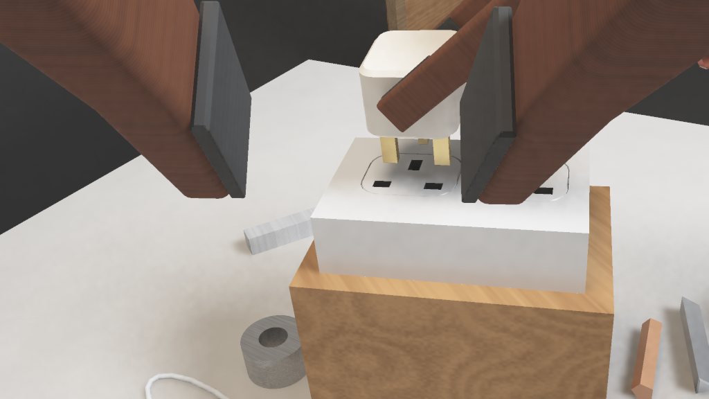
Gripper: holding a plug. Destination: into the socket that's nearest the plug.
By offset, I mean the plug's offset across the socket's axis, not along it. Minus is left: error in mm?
4.9 mm

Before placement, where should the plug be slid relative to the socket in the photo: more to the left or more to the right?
It should be slid more to the left.

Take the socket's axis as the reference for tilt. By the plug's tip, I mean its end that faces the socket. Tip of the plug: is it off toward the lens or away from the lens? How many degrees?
Away from the lens, 5°

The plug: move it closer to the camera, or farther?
Closer

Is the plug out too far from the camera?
Yes
